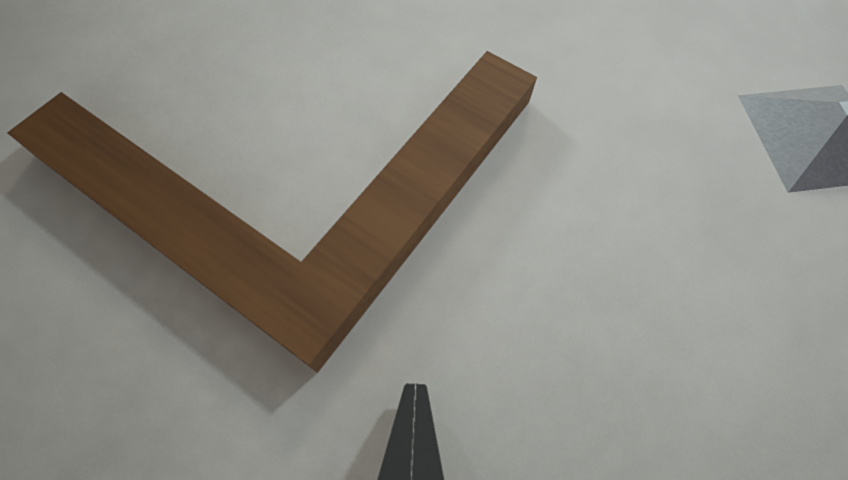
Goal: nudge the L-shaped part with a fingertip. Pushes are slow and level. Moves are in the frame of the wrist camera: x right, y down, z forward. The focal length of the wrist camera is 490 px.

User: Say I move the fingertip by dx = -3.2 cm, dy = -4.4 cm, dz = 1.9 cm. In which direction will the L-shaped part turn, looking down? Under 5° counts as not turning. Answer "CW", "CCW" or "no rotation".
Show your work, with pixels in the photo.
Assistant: The push goes from [415, 388] to [324, 245].
In the photo, it goes mostly up.
The center of mass is at [294, 198].
The push's line passes through the center of mass.
Pushing up, through the center of mass, slides it with almost no turn.
Answer: no rotation
